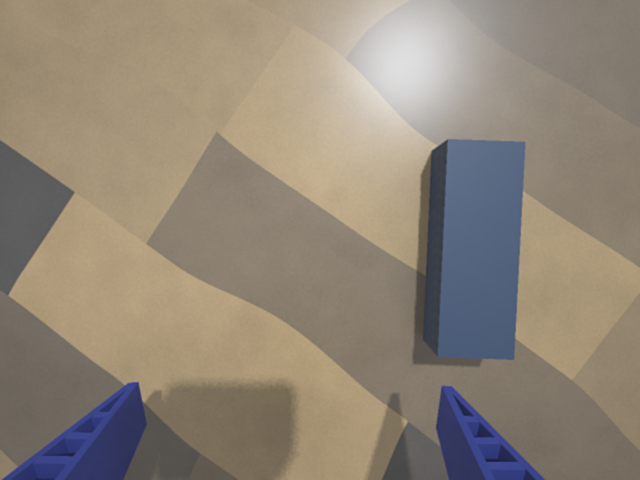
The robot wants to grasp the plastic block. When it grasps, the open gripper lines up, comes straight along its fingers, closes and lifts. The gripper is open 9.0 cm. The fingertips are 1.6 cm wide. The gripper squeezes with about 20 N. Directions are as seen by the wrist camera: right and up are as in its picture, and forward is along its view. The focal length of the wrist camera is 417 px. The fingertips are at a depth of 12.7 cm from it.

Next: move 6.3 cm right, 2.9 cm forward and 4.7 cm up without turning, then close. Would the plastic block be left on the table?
No

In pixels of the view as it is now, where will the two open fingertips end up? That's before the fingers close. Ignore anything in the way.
(344, 246) and (585, 248)

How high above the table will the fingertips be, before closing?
0.8 cm
